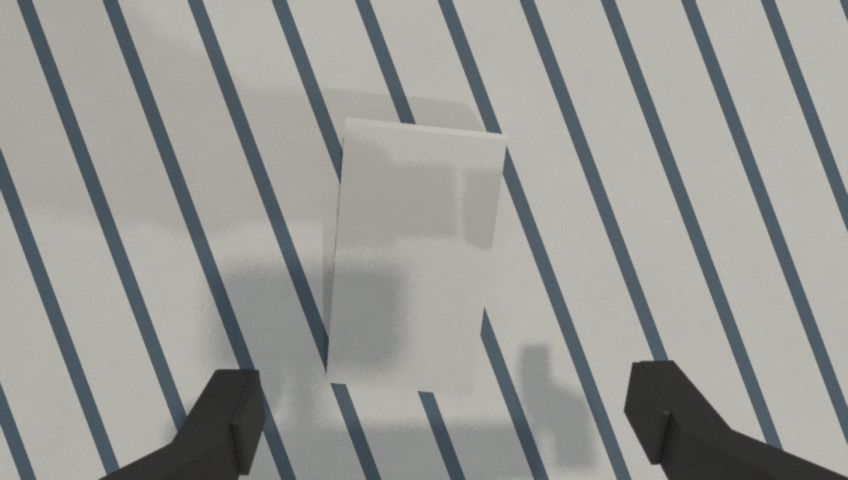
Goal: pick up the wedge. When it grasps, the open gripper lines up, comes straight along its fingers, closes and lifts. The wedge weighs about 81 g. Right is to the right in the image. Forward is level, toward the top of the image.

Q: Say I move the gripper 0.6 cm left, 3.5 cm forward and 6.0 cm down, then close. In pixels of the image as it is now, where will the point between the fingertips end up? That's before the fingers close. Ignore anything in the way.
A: [418, 250]

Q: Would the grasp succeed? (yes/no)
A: no

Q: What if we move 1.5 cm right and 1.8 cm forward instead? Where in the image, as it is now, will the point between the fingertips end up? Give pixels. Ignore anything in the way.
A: [507, 320]

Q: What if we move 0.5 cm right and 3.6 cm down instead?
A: [453, 361]

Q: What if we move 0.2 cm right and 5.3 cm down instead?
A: [441, 352]

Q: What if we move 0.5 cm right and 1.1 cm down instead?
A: [460, 380]

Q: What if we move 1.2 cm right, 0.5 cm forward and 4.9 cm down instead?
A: [471, 340]

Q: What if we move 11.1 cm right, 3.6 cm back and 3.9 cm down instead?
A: [777, 467]

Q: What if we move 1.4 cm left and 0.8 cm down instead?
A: [392, 383]
